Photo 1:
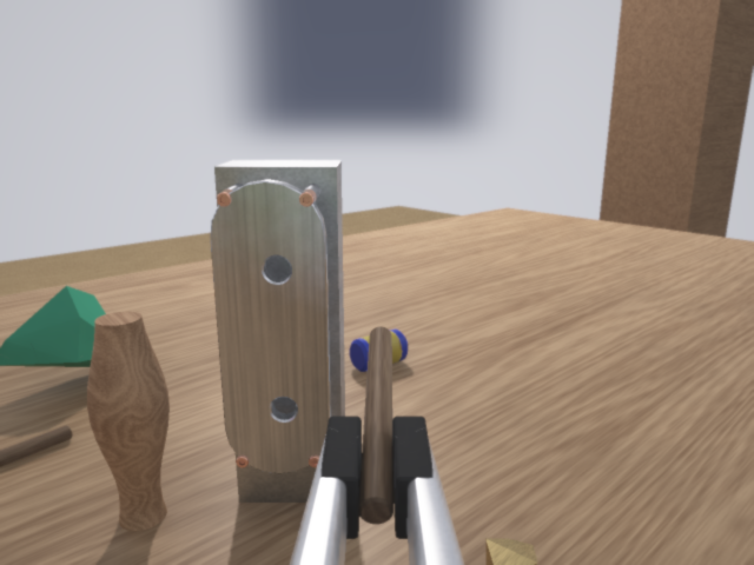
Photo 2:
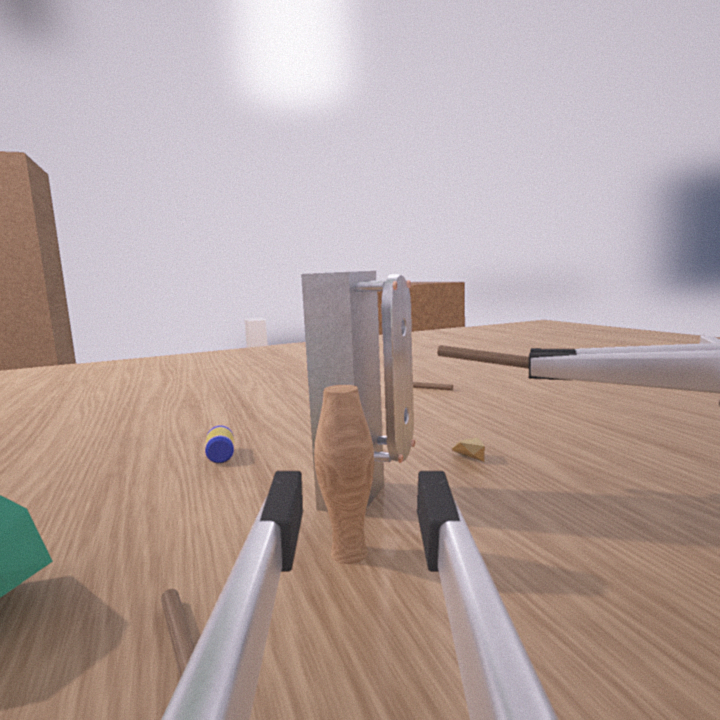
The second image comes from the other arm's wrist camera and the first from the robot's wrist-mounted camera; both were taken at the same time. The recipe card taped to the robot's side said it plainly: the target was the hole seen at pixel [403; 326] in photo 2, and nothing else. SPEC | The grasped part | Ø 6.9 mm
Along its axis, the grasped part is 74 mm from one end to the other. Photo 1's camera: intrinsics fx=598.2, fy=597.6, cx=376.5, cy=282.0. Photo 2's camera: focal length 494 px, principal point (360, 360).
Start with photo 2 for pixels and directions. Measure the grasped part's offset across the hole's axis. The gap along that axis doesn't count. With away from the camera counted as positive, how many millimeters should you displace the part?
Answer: -35.4 mm
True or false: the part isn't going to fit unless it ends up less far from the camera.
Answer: True
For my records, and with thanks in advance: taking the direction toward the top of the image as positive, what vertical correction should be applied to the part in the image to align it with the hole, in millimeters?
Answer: +13.2 mm
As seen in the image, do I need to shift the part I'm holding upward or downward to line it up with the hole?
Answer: upward
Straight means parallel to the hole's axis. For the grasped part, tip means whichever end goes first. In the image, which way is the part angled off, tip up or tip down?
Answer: Tip up
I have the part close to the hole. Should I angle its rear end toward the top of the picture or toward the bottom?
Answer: Top
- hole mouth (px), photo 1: (276, 269)
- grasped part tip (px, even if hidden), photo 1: (380, 335)
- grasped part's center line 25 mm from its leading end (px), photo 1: (379, 378)
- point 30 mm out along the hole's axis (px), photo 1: (259, 297)
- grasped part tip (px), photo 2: (438, 350)
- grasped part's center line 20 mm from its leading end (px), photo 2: (471, 354)
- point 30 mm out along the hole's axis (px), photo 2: (459, 326)
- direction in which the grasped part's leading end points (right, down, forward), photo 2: [-0.92, -0.14, 0.36]
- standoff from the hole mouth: 11.3 mm
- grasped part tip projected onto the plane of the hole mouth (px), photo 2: (420, 350)
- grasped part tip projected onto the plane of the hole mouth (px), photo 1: (380, 323)
